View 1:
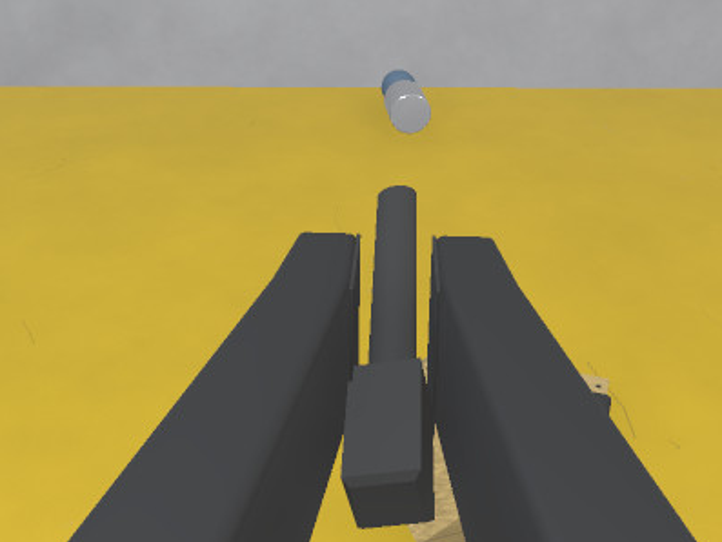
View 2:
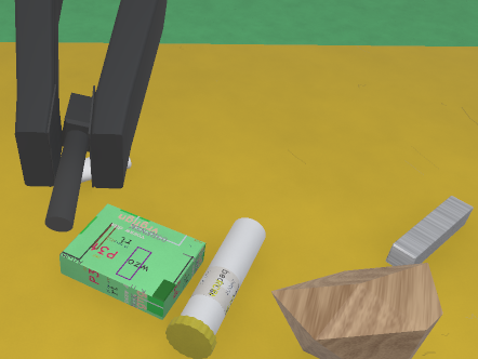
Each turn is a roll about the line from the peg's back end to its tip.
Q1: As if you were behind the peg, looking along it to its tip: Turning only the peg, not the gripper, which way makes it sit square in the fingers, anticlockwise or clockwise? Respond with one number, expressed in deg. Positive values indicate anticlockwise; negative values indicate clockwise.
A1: -12

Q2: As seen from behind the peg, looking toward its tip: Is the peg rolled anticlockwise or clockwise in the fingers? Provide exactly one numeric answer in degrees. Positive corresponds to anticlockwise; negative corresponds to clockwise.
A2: 12

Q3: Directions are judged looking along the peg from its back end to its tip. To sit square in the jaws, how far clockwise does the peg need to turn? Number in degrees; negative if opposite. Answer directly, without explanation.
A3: 12

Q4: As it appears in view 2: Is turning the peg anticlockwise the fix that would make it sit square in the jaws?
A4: Yes
